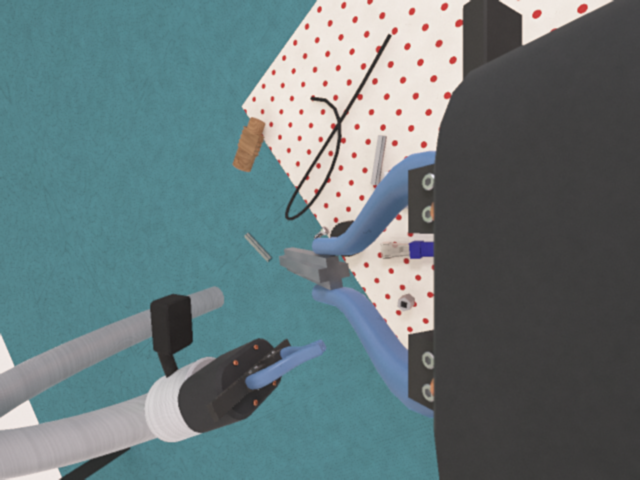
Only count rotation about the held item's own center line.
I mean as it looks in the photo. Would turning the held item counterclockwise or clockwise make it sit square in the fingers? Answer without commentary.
Clockwise
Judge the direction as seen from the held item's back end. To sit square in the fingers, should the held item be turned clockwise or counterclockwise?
Clockwise
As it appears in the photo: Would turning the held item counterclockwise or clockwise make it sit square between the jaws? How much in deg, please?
10 degrees clockwise
